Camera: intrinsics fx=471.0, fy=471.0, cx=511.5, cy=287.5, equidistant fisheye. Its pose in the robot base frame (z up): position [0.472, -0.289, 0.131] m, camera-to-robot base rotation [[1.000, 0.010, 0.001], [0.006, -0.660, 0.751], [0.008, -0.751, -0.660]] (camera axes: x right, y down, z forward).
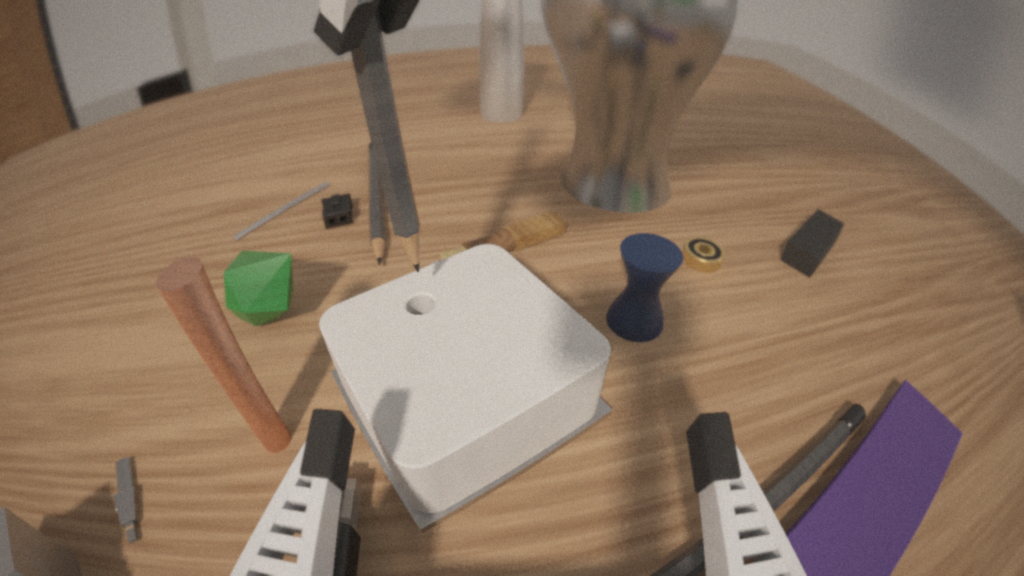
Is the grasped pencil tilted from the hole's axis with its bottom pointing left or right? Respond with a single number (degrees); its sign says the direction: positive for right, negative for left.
4
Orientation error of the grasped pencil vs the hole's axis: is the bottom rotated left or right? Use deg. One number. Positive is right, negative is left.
4
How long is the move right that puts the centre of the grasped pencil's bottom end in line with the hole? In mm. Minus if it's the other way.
-0.9
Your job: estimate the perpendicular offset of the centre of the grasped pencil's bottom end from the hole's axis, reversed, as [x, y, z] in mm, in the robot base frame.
[-0.1, -3.5, 0.0]
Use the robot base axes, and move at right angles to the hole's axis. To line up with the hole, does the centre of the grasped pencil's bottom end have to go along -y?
Yes
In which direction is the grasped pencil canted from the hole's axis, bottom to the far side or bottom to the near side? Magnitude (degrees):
Far side, 4°
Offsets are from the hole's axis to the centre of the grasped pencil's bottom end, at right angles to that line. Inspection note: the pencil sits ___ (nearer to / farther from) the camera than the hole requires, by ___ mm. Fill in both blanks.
Farther from, 3.3 mm
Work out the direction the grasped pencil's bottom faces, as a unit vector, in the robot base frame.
[0.06, 0.08, -1.00]
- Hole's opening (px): (420, 303)
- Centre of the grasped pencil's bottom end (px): (418, 271)
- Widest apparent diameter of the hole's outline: 29 px
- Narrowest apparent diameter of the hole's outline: 20 px
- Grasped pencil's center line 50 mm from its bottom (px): (382, 120)
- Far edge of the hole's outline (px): (418, 293)
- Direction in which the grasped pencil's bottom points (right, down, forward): [0.05, 0.70, 0.72]
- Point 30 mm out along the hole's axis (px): (407, 221)
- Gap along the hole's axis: 9.7 mm
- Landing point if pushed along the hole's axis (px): (421, 295)
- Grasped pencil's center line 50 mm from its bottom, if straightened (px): (397, 112)
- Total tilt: 6°
